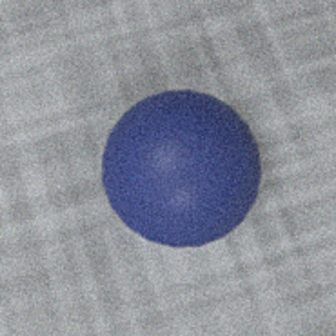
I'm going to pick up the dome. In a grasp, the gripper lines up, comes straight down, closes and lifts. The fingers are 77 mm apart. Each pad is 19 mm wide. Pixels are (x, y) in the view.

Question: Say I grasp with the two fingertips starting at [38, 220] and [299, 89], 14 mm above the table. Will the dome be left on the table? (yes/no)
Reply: yes
